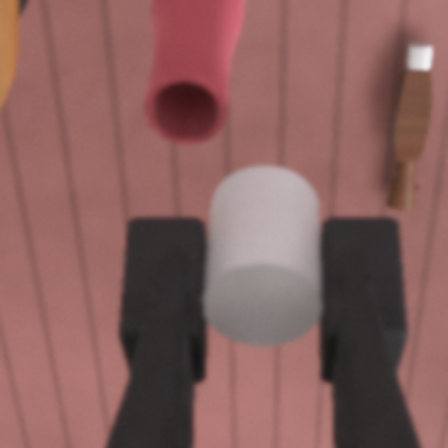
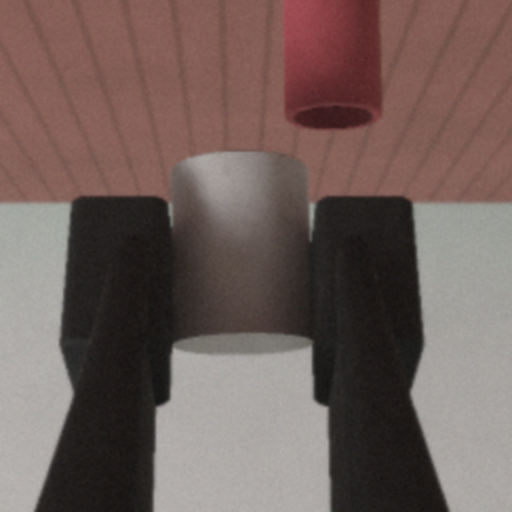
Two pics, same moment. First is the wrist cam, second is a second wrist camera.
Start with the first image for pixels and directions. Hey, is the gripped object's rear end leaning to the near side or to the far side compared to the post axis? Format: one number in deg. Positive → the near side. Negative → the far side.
-3
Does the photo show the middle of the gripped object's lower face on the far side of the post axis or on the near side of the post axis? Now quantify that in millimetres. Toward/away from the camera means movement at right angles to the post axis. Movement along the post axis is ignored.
9.4 mm to the far side
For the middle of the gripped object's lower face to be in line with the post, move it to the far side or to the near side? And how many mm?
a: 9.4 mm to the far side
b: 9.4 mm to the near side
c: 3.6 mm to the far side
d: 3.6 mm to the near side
b
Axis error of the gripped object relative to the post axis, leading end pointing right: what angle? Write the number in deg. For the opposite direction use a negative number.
1
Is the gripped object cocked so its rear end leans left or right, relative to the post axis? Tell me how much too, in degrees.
1 degree left
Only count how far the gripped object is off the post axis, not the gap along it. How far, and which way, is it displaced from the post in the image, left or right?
11.9 mm right
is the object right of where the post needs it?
yes
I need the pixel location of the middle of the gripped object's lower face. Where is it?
[265, 206]
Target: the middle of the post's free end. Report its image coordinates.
[185, 111]
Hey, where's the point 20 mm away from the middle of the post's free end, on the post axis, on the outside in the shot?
[176, 196]
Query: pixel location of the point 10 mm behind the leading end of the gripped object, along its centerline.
[263, 255]
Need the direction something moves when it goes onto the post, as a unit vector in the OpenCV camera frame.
[0.00, -0.64, 0.77]
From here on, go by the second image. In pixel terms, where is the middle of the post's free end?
[333, 117]
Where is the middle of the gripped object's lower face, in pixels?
[239, 169]
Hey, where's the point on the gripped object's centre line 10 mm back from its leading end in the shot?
[241, 257]
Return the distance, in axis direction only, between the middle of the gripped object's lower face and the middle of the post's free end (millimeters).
9.0
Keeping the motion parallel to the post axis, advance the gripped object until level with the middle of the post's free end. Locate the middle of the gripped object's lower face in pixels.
[239, 91]
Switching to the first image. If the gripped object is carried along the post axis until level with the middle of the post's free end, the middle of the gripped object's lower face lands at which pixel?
[265, 169]
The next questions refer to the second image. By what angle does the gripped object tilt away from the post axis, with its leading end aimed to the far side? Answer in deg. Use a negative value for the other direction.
2
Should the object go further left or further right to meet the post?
right
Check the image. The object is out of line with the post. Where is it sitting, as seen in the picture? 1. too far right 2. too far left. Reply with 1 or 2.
2
